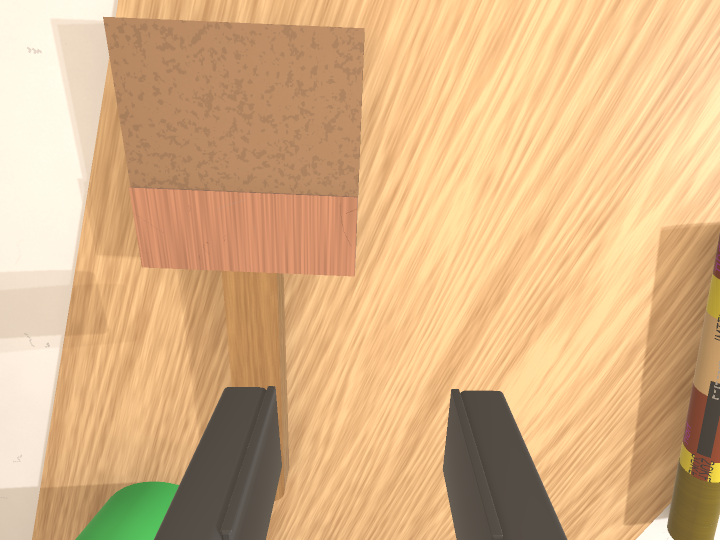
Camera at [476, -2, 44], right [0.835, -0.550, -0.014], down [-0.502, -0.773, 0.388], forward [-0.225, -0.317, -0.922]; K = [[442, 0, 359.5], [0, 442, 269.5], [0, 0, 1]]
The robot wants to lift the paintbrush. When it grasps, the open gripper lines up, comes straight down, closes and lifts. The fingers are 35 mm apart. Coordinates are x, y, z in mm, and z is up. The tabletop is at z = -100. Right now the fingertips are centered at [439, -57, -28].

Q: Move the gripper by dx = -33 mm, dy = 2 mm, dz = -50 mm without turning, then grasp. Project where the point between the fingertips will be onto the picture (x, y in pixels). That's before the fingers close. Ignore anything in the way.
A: [275, 357]

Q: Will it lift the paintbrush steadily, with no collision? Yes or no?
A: No

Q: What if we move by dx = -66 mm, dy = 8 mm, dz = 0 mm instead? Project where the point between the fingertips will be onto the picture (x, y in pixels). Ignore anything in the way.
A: [111, 523]

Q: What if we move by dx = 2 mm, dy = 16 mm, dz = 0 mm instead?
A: [327, 369]

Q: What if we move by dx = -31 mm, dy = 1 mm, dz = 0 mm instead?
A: [245, 483]

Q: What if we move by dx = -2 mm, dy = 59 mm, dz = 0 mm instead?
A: [160, 203]

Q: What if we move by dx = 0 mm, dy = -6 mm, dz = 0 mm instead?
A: [377, 445]
